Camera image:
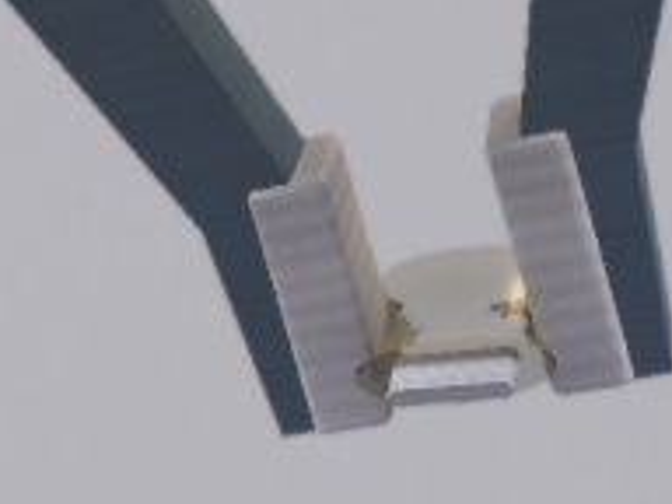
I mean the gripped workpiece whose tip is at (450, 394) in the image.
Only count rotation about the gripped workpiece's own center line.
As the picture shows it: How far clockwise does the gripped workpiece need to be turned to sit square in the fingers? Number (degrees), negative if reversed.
-5
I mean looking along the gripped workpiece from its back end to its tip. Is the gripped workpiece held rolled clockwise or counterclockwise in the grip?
Counterclockwise
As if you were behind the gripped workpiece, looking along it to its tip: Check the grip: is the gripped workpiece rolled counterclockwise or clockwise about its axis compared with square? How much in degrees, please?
5° counterclockwise
